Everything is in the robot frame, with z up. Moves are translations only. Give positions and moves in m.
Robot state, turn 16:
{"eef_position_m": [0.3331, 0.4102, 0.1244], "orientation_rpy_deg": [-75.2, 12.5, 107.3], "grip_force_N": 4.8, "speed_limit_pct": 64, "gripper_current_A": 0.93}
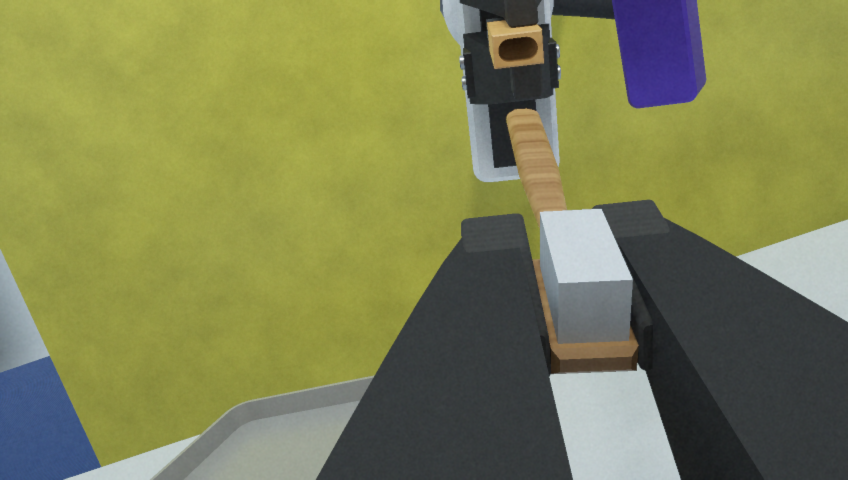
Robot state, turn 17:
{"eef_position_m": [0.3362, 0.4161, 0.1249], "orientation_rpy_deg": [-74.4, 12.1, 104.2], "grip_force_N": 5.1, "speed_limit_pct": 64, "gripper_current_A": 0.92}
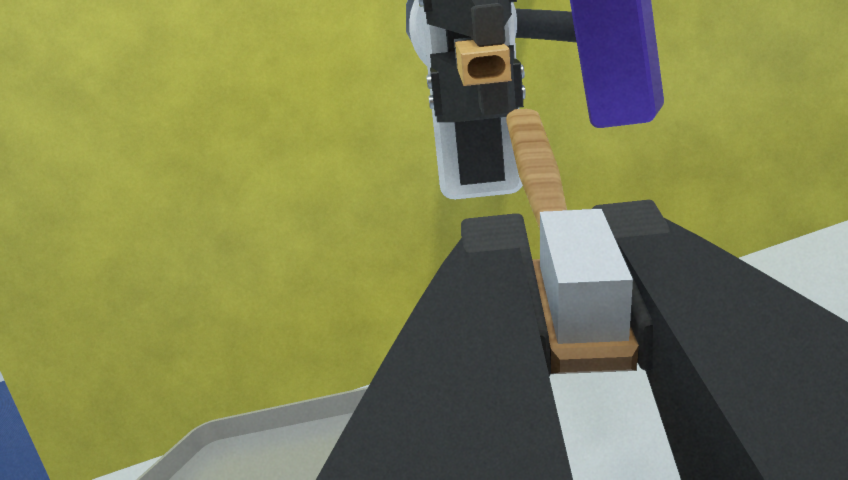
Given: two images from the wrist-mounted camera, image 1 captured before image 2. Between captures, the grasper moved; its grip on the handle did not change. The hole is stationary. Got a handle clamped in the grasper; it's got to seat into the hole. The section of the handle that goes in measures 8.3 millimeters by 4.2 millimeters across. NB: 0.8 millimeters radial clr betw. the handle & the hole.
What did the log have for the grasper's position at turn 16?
[0.3331, 0.4102, 0.1244]
